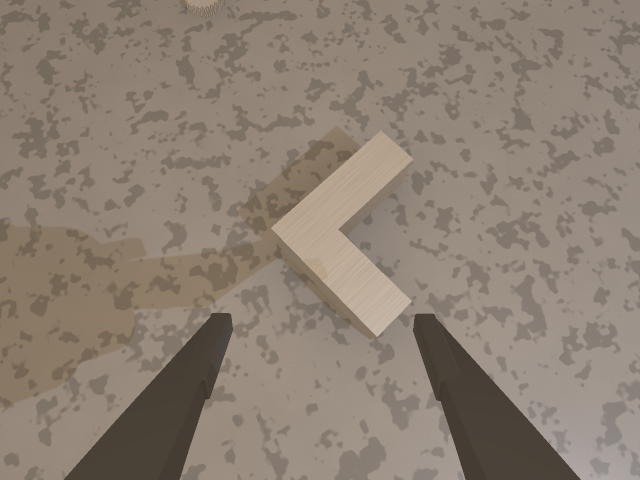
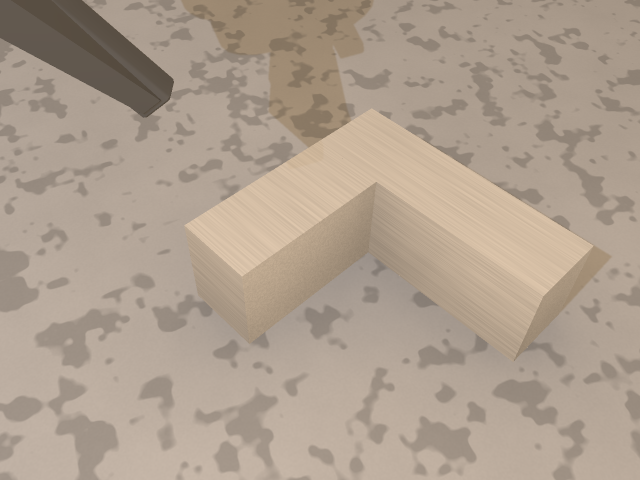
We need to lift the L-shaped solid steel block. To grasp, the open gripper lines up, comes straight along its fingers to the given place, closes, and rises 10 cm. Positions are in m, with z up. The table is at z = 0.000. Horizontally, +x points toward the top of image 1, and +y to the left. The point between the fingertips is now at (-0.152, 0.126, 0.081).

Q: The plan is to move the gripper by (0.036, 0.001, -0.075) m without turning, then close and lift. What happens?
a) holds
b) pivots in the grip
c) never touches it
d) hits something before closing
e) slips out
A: d
